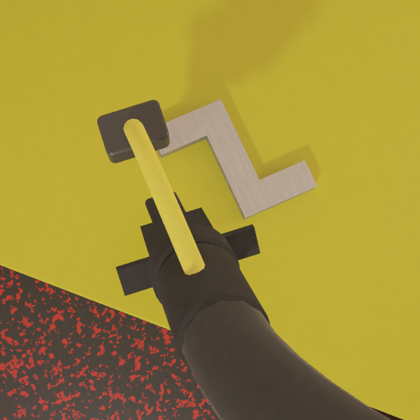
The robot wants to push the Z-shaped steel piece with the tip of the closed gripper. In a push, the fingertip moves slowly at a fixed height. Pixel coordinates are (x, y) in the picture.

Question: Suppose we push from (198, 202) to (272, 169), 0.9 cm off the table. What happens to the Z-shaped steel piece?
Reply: It slides, and turns counterclockwise by about 40° (seen from above).

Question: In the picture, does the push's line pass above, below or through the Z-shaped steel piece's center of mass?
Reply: Below it

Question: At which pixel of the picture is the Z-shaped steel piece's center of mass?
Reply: (232, 159)

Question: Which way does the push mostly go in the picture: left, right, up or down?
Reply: right
